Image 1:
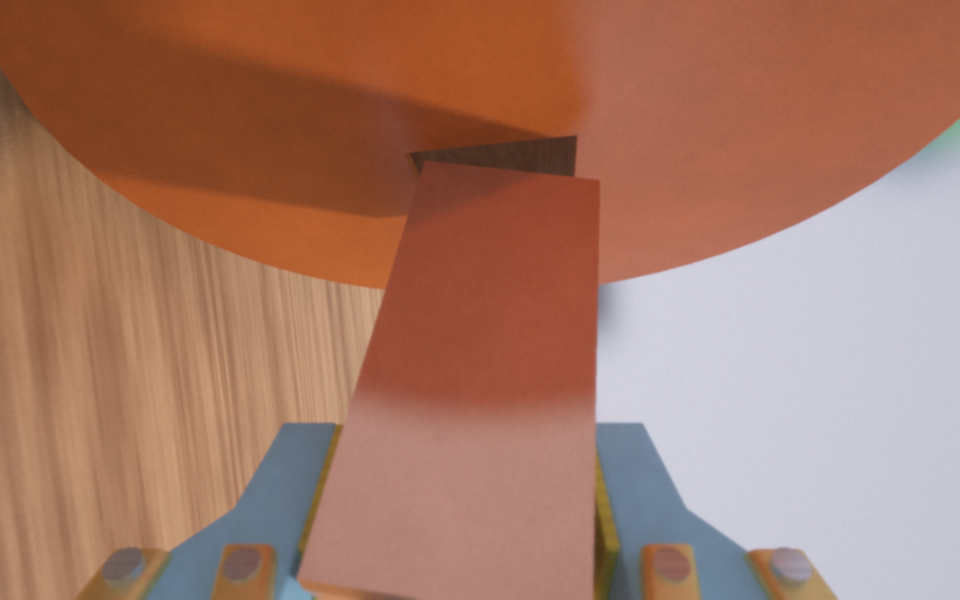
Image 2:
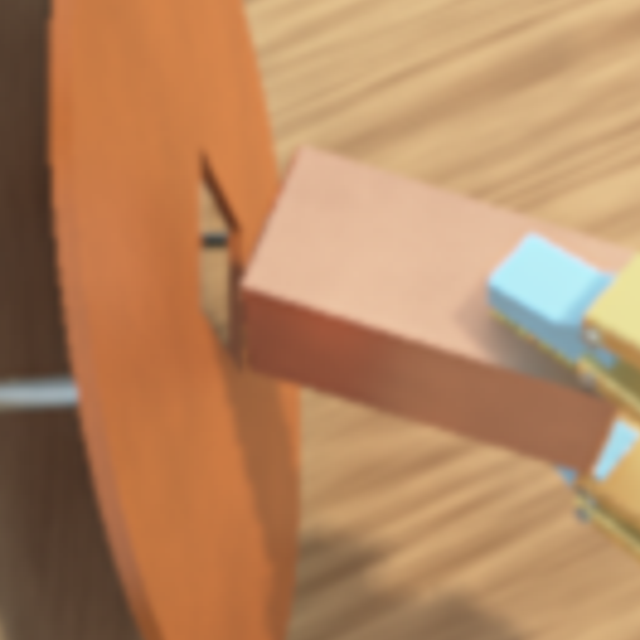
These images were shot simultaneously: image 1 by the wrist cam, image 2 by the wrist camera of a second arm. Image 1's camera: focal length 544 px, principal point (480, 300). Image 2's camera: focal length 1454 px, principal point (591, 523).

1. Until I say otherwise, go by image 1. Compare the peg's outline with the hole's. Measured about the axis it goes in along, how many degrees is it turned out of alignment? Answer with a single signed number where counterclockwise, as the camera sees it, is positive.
-7.8 degrees

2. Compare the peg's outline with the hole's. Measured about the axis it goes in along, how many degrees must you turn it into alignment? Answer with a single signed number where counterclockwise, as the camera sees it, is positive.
+7.8 degrees

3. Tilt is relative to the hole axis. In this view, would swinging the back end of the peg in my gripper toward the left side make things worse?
Yes

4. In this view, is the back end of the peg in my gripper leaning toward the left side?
Yes

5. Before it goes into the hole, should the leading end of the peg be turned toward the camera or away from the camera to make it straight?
toward

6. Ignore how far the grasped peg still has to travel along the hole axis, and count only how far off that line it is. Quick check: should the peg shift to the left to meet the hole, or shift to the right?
It should shift to the left.
